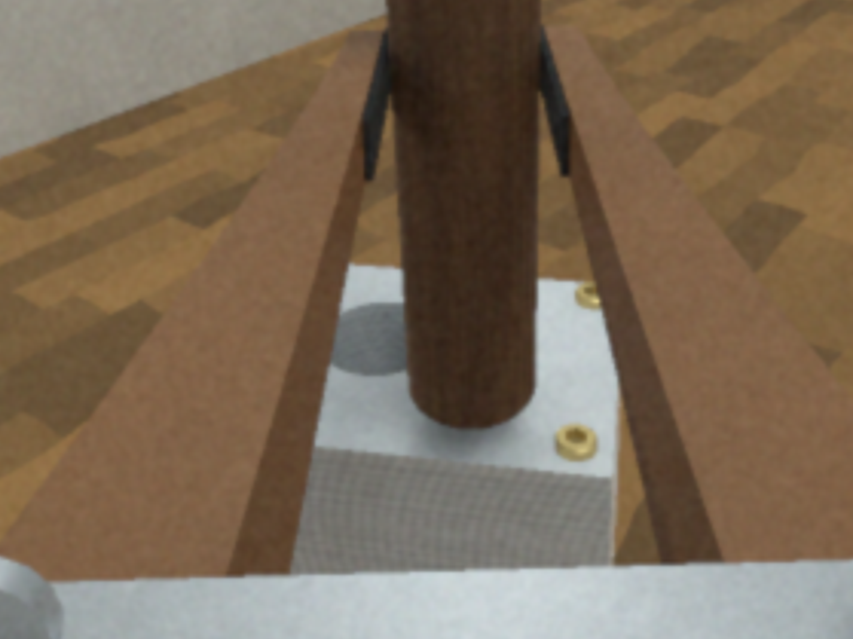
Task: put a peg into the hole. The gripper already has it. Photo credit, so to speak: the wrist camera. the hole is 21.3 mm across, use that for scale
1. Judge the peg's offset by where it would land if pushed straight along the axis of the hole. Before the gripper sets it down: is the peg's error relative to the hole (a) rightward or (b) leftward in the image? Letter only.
a
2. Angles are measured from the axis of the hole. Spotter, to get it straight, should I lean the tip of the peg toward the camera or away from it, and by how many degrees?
Toward the camera, 6°
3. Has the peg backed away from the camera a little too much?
No
